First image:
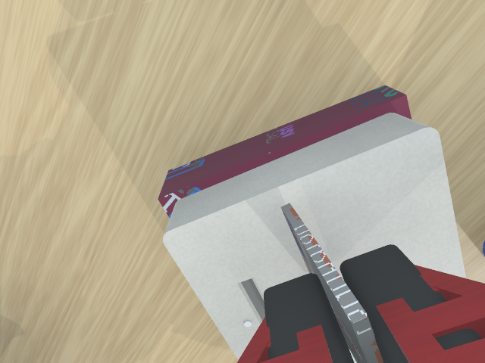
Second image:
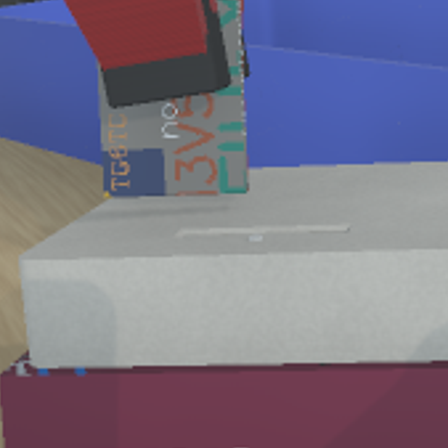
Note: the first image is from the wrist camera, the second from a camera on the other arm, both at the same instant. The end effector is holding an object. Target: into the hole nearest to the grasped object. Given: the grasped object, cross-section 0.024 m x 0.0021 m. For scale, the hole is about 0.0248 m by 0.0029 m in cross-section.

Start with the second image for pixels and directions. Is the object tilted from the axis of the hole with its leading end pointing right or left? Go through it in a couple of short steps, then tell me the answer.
Leading end at [176, 195]
10 mm back along its center line: [173, 135]
If it were straight, that would be at [171, 135]
The difference has a component of 2.0 px right
At about 6.18 px/mm, that's 2.0 / 6.18 = 0.3 mm
Its tail end leans asin(0.3 / 10) = 2° that way, so its leading end points left
So: left
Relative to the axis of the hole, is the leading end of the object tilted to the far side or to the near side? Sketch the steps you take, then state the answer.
If it were straight, the object would be seen about 78° from end-on
It's seen about 85° from end-on
Its tail end leans 85 - 78 = 7° to the far side, so its leading end points to the near side
So: near side
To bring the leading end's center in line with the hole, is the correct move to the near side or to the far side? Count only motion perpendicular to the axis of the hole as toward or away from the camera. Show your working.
The second image: leading end at [176, 195], hole at [262, 230]
The first image: leading end at [303, 248], hole at [265, 316]
Let g be the gap along the axis, d the offset away from the second image's camera, and s the offset to the right in the second image
s ≈ -12.8 mm
In the second image it looks 7.1 mm out along the axis: 0.97 g + 0.24 d + 0.01 s = 7.1
In the first image it looks 10.4 mm across the axis (right is positive): 0.85 d + 0.53 s = 10.4
Solving: g = 2.4 mm, d = 20.2 mm
So: near side
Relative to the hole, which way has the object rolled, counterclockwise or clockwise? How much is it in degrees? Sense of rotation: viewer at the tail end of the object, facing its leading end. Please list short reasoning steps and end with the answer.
Across its leading end, its midline runs from [106, 197] to [247, 192]
Matched to the hole, that would run from [106, 197] to [247, 192]
So it's rolled about 0°
So: 0°
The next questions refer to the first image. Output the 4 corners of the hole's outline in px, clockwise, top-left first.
[241, 284], [251, 280], [287, 346], [277, 349]
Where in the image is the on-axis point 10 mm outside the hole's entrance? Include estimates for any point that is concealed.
[269, 351]
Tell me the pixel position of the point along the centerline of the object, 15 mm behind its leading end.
[330, 293]
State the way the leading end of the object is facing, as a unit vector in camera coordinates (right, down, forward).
[-0.14, -0.34, 0.93]
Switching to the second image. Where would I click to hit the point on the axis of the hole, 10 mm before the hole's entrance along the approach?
[257, 164]
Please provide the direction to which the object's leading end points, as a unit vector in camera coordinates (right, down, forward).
[0.04, 1.00, 0.04]
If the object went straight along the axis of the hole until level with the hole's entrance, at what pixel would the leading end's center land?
[177, 208]
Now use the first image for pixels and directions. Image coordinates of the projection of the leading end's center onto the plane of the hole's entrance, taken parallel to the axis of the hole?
[301, 242]
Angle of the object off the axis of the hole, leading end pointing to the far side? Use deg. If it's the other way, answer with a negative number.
1
